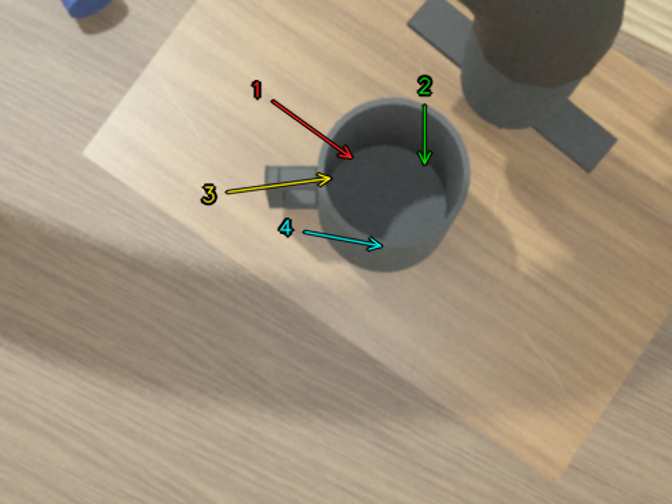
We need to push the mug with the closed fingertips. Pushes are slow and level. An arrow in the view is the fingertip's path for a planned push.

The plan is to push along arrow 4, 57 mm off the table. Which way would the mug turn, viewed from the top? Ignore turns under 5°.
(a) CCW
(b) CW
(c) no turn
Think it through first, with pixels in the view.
The push goes from (304, 231) to (380, 245).
In the view, it goes mostly right.
The center of mass is at (377, 192). Projected to the push's height, it's at (378, 185).
The push's line passes below the center of mass.
Pushing right, below the center of mass, turns it counterclockwise.
Answer: a
